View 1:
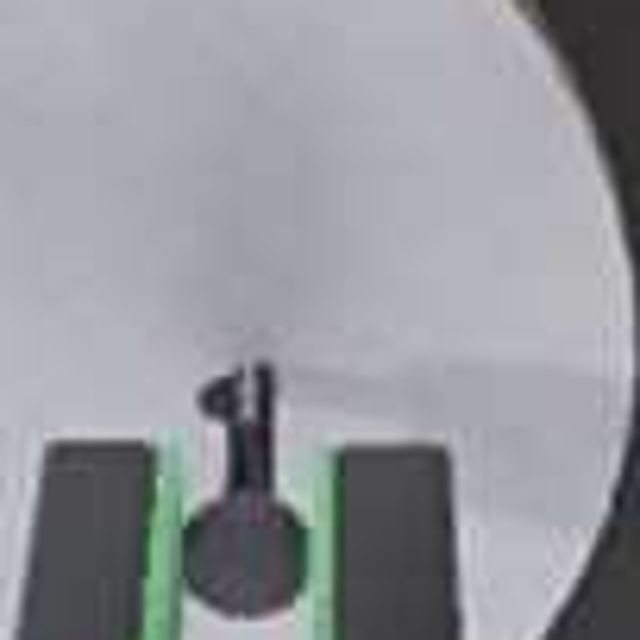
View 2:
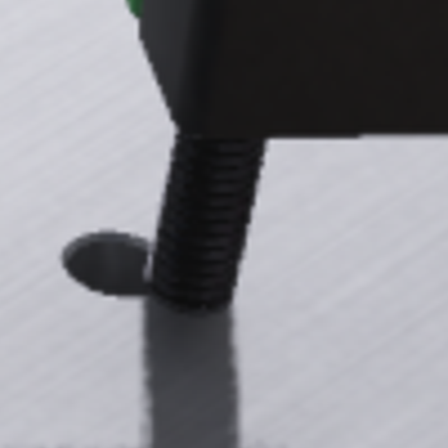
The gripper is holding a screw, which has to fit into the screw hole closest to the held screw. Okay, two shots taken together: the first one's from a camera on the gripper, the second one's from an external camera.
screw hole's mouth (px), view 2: [118, 264]
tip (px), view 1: [253, 378]
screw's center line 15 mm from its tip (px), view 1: [248, 493]
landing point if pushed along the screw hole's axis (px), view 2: [187, 295]
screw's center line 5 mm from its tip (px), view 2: [208, 195]
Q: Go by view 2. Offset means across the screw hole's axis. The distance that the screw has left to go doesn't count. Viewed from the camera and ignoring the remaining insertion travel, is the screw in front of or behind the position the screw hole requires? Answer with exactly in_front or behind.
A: in_front
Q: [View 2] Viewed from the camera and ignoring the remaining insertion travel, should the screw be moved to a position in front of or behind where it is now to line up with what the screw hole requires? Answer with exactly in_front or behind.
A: behind
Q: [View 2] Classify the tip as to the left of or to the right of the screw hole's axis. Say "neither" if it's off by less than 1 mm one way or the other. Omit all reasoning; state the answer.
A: right
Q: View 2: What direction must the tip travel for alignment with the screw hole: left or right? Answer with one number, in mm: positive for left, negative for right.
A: 3.1
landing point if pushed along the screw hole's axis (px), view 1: [253, 376]
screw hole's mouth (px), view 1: [224, 401]
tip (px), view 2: [188, 290]
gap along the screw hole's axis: 0.2 mm
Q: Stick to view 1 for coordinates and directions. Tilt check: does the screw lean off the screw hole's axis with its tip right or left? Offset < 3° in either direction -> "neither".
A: neither
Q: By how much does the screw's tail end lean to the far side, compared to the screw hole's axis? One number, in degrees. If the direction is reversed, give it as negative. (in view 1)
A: -2
